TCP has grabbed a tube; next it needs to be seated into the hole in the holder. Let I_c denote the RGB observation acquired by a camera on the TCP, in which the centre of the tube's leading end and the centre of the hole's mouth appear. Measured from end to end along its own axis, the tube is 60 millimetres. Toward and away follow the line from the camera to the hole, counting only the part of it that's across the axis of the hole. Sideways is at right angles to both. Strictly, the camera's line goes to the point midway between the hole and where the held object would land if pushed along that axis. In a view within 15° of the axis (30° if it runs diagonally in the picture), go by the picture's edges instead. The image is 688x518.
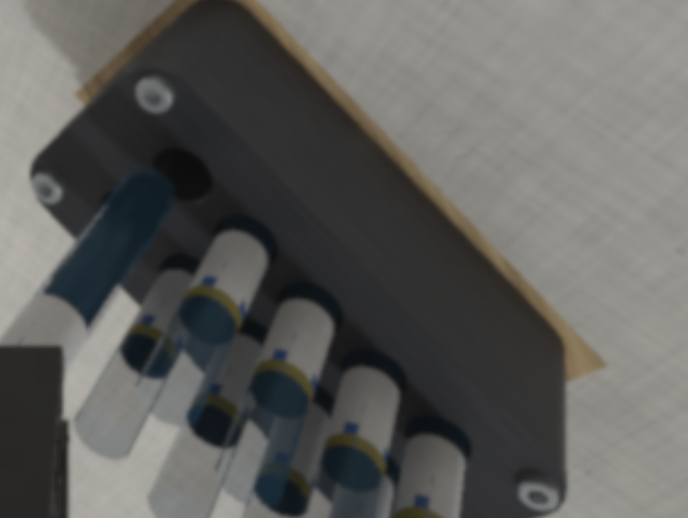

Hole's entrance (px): (181, 176)
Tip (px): (151, 189)
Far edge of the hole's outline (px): (168, 195)
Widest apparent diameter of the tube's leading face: 52 px
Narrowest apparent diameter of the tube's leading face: 38 px
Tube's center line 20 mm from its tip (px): (92, 272)
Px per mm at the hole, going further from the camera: 4.6
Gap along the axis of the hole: 6.4 mm
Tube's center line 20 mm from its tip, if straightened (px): (93, 271)
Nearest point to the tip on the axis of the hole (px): (166, 199)
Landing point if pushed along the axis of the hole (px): (167, 167)
